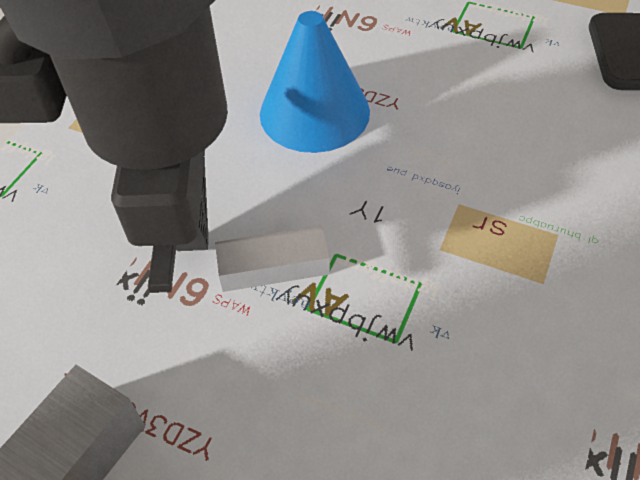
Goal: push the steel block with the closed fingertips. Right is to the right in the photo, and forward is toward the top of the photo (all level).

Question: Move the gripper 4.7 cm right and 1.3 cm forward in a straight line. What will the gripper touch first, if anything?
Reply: The steel block
